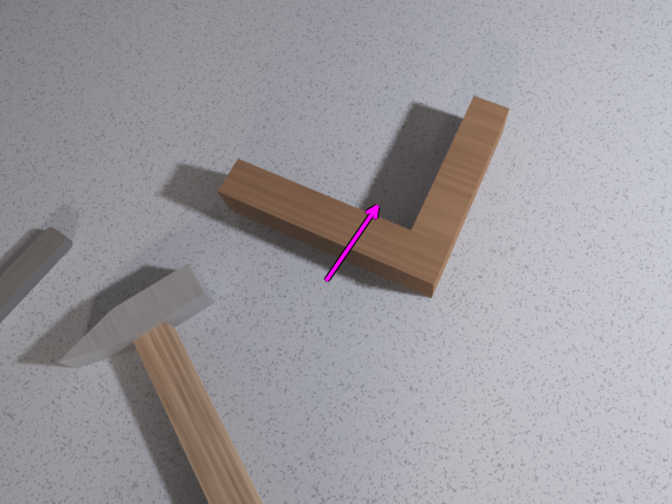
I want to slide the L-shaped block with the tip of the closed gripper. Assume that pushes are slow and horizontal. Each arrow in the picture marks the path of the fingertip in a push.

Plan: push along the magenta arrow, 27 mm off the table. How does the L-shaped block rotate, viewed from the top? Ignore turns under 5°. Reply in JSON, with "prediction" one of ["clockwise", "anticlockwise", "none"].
{"prediction": "none"}
